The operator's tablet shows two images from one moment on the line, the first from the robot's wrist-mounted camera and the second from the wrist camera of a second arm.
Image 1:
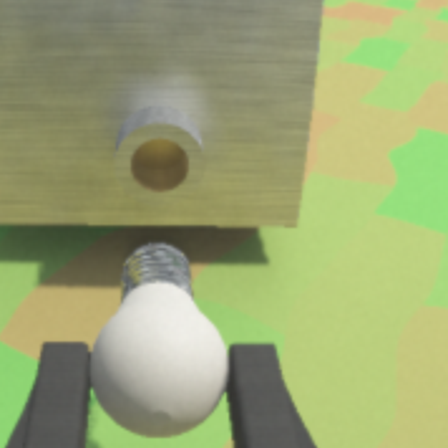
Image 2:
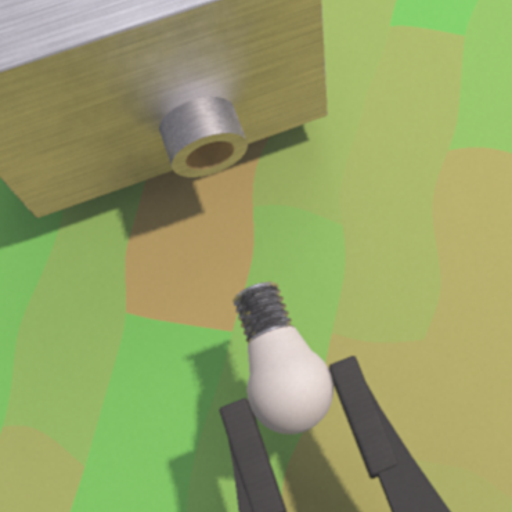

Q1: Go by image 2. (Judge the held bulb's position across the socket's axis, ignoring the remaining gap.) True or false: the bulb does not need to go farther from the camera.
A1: True
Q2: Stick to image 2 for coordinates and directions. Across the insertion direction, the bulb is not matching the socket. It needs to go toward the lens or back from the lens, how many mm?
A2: Toward the lens, 3.1 mm.
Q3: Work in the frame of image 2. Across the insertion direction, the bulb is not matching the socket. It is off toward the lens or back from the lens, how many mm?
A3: Back from the lens, 3.1 mm.
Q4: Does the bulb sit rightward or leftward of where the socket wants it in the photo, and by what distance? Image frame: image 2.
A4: Leftward, 1.3 mm
